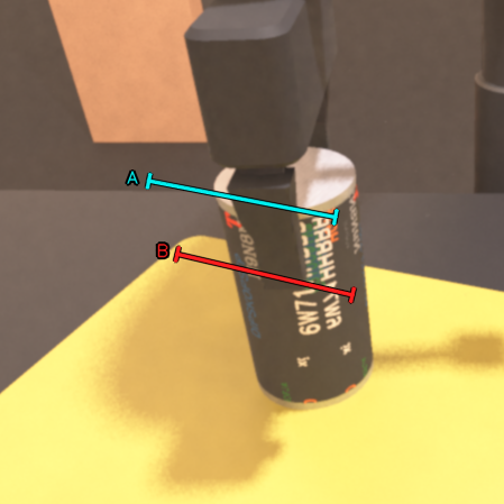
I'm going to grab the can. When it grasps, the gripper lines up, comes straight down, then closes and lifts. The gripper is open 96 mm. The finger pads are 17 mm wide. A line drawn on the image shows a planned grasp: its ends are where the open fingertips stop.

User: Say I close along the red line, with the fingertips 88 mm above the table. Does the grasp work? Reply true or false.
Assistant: false
